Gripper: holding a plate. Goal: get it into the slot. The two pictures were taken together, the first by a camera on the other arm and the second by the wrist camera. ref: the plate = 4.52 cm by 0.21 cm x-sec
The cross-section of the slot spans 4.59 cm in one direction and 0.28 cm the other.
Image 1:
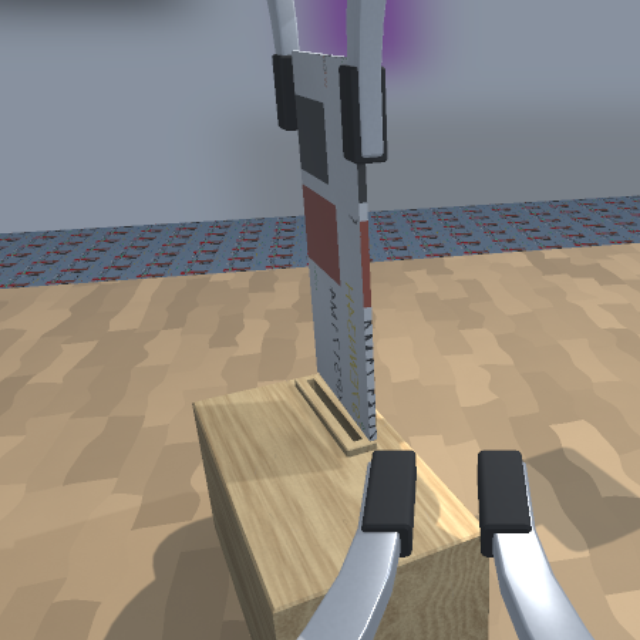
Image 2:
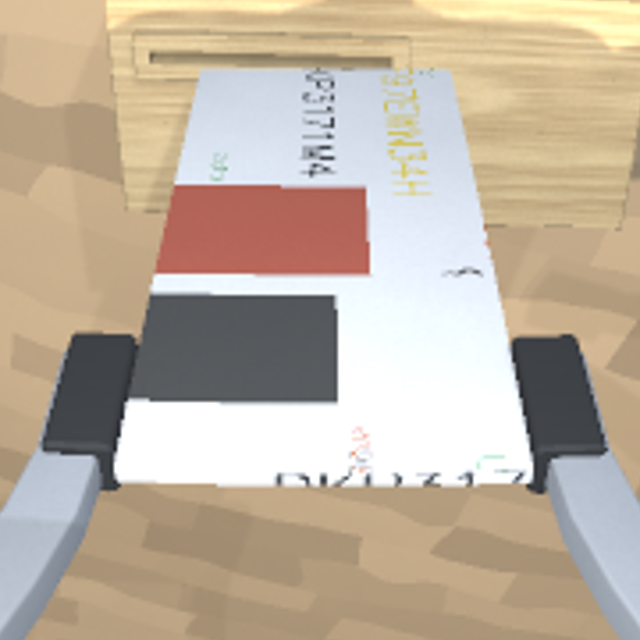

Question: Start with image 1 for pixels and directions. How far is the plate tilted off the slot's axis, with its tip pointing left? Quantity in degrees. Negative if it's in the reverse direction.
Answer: 1
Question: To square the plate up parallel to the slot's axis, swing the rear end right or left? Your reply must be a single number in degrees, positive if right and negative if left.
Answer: -1
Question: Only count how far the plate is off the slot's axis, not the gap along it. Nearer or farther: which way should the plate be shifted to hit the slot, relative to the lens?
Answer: Farther
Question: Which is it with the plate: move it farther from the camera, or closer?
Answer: Move it farther from the camera, 10.1 mm.
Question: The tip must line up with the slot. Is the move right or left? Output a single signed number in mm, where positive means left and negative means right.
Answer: 3.9
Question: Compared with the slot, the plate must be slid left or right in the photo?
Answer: Left
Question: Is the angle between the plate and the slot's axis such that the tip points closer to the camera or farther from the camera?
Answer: Farther
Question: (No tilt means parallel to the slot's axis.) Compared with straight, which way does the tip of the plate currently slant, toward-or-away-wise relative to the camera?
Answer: Away from the camera
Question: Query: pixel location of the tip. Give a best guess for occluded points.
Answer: x=344, y=403
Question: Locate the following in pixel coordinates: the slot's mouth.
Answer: x=331, y=407
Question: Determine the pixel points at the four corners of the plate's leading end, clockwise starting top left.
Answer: x=317, y=371, x=323, y=370, x=376, y=440, x=369, y=442
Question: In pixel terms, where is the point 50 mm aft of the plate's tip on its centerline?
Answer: x=334, y=241
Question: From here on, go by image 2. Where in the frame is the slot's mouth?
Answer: x=269, y=60
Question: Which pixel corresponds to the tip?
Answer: x=325, y=73
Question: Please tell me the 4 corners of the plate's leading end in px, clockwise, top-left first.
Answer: x=201, y=68, x=450, y=69, x=449, y=80, x=201, y=78
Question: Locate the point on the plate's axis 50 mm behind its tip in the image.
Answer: x=324, y=233
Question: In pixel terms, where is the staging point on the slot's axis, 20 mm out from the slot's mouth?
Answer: x=257, y=112
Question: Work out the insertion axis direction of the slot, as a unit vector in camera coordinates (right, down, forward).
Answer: [0.06, -0.51, 0.86]
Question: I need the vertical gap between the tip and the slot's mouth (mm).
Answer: 6.3 mm
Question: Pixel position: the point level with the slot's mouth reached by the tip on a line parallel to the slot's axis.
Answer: x=327, y=58
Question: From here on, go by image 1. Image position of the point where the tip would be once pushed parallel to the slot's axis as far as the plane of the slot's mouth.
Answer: x=346, y=421
